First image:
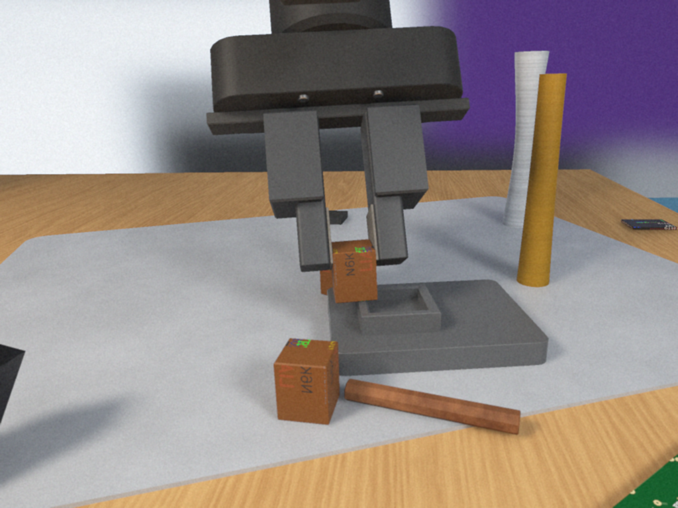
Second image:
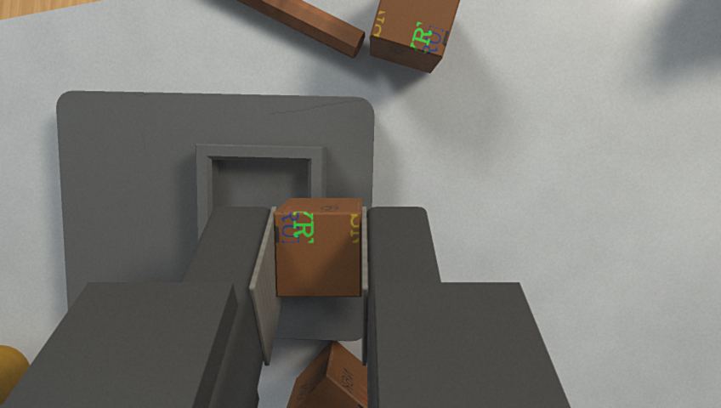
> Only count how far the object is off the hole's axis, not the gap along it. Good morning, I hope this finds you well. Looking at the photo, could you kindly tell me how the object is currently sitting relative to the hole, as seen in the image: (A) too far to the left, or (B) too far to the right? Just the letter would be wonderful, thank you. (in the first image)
A
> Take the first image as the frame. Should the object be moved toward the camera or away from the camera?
toward the camera
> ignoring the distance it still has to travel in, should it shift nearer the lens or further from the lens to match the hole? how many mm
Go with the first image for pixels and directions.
nearer the lens, 4 mm
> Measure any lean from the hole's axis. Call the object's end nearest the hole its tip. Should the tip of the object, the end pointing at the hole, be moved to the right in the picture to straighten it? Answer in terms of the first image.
No
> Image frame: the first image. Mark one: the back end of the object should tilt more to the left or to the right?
right
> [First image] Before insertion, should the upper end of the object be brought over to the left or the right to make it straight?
right
